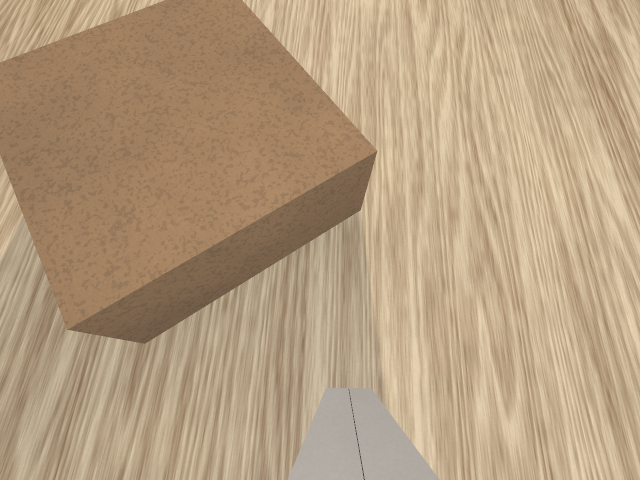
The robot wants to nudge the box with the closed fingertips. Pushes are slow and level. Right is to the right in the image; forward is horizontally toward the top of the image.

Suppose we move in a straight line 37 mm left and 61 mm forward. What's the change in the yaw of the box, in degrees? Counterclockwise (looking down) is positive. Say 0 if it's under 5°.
0
